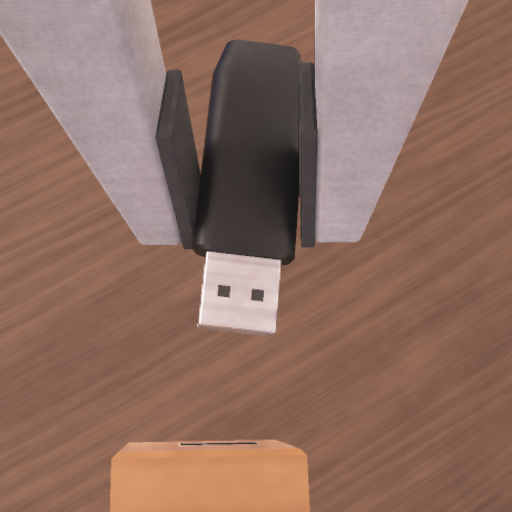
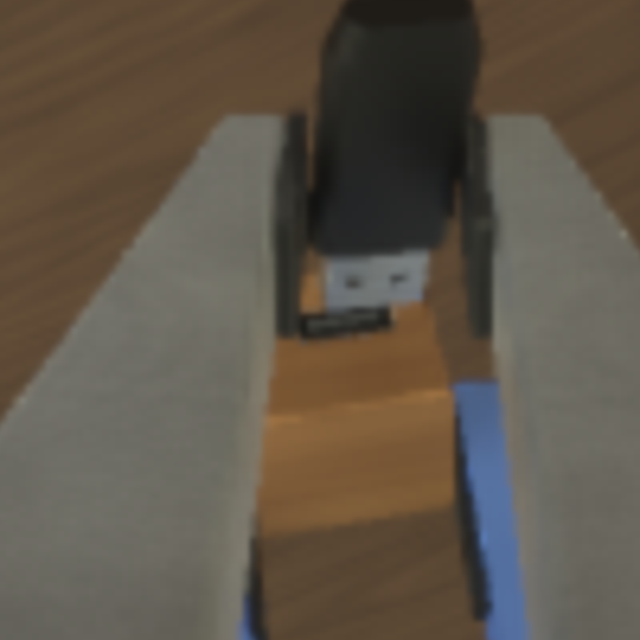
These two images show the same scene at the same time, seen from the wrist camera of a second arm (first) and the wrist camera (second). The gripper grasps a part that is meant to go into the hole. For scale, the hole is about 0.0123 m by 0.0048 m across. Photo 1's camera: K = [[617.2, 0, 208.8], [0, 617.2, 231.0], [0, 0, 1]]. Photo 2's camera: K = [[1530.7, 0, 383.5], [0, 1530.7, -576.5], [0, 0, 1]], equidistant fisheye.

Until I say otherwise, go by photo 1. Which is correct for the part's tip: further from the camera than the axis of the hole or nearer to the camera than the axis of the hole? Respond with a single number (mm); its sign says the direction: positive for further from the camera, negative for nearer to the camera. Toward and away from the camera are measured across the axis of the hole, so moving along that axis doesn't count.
-7.5
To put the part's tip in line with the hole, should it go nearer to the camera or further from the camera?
further
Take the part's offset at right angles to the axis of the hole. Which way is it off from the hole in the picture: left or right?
Right
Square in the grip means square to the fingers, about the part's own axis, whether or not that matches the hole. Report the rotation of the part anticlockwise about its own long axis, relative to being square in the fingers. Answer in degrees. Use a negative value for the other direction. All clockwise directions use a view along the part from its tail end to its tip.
+11
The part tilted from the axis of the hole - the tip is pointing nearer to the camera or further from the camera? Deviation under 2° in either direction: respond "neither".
neither
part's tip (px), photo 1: (235, 331)
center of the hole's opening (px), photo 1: (218, 443)
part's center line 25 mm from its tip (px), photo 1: (249, 182)
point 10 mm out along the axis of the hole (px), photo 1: (217, 380)
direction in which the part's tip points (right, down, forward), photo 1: [-0.11, 0.96, -0.27]
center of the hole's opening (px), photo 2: (344, 321)
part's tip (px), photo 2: (368, 293)
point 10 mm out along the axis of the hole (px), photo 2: (340, 280)
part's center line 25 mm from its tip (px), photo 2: (387, 164)
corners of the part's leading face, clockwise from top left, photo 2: (316, 283), (413, 274), (421, 302), (323, 312)
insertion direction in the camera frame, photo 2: [0.03, 0.92, 0.38]
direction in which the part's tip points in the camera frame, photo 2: [-0.09, 0.93, 0.36]
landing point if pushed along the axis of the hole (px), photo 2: (374, 365)
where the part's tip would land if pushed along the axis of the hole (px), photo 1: (238, 446)
